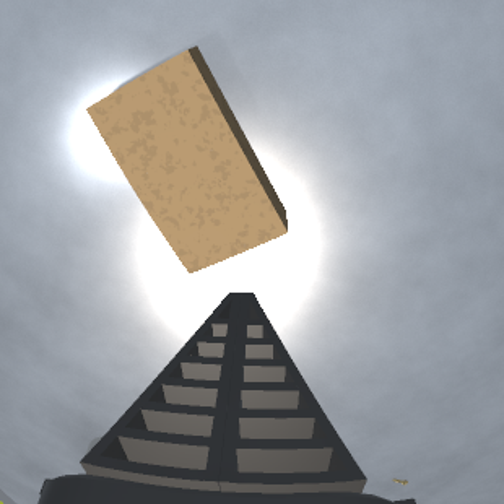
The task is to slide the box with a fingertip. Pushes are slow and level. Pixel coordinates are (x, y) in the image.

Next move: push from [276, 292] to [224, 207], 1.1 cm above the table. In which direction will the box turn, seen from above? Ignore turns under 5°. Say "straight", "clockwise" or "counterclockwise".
straight
